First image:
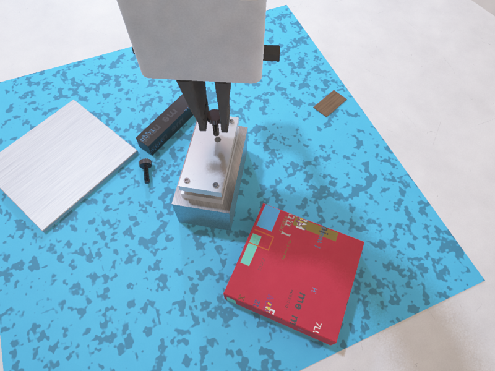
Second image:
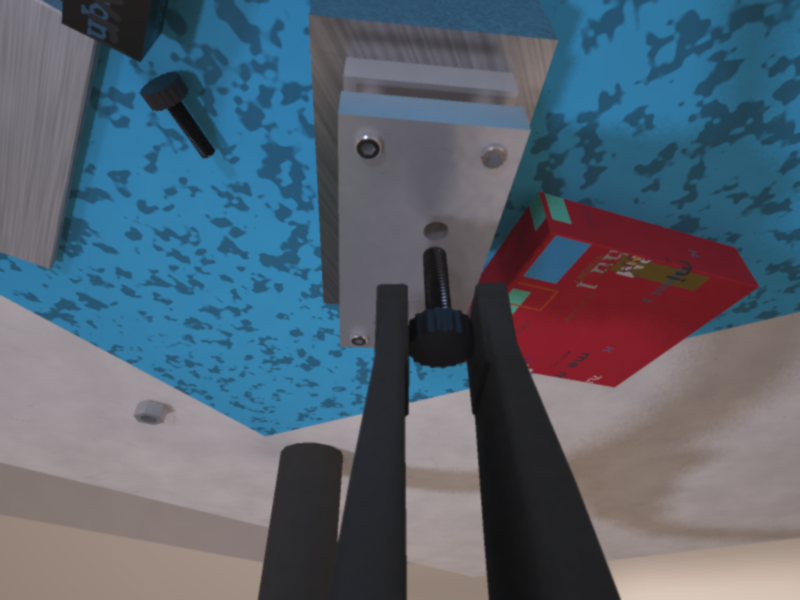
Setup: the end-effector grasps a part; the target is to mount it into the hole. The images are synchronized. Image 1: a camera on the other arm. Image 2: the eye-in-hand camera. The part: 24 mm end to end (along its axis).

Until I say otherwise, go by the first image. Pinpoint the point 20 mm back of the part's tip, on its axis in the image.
[214, 118]
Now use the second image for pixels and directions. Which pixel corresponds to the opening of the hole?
[436, 231]
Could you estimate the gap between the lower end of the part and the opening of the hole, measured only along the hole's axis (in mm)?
7.3 mm
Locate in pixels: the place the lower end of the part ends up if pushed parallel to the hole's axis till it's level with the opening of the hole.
[432, 230]
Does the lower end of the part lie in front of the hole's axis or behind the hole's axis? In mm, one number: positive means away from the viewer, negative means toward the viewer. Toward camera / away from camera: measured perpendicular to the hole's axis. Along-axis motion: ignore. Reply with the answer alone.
-0.4
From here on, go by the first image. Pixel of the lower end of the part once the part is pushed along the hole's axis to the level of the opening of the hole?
[216, 139]
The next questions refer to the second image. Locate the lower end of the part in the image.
[434, 254]
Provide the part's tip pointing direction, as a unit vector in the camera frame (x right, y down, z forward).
[0.00, -0.76, 0.65]
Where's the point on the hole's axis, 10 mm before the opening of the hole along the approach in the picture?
[438, 265]
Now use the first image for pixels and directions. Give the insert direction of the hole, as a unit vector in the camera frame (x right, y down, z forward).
[-0.01, 0.48, 0.88]
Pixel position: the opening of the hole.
[217, 139]
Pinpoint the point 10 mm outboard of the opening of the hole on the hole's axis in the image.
[216, 132]
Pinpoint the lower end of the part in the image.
[216, 134]
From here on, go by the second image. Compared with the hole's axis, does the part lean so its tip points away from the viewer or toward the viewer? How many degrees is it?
Away, 2°
